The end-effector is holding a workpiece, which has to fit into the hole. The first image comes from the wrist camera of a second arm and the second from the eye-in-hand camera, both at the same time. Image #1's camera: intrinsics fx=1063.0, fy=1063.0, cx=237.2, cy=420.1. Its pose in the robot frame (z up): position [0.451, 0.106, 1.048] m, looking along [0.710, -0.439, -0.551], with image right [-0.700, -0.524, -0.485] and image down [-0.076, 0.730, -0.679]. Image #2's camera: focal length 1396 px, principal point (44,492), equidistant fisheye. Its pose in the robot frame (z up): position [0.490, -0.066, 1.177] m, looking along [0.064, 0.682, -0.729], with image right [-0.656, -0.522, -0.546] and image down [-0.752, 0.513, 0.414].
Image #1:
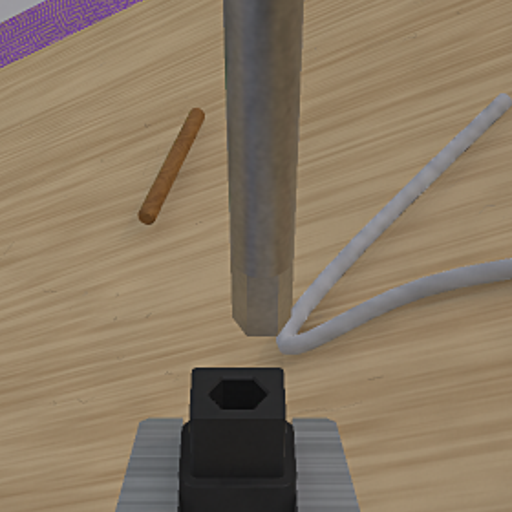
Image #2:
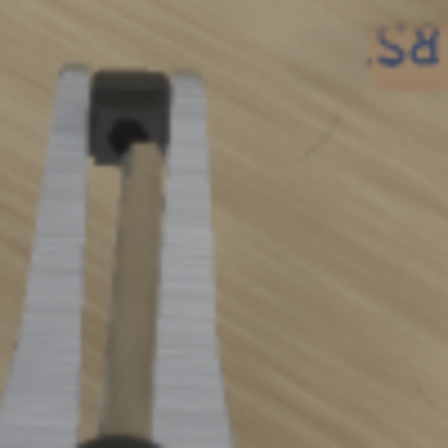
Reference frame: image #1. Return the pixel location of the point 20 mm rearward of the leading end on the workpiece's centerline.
(262,179)
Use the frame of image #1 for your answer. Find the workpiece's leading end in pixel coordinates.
(261,319)
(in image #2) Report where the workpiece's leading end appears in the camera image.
(144,156)
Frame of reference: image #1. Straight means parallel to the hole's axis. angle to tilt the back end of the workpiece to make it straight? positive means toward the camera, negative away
-16°
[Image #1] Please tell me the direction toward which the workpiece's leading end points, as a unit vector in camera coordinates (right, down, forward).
[0.02, 0.58, 0.81]
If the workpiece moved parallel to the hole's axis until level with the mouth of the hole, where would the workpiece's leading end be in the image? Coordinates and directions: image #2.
(144,140)
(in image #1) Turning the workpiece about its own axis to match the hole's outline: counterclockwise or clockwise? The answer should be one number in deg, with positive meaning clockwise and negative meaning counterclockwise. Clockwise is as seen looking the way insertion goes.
0
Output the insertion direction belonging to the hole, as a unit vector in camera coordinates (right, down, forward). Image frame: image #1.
[0.00, 0.78, 0.62]
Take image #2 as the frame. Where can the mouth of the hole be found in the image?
(128,138)
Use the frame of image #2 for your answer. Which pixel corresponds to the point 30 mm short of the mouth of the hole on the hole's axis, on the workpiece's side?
(125,192)
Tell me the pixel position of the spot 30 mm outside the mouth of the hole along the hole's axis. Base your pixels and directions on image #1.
(237,148)
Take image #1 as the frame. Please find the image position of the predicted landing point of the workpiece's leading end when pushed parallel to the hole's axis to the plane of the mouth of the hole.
(260,392)
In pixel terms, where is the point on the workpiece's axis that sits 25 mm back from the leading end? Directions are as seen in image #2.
(138,248)
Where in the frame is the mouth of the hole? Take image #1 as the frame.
(237,392)
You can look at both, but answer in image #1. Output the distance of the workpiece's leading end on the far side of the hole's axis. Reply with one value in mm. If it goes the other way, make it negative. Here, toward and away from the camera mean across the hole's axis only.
0.0
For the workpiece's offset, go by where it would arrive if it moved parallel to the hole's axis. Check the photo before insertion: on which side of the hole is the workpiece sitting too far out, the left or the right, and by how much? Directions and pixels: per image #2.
The right, 2.7 mm
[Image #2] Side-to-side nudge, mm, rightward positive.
-2.7 mm
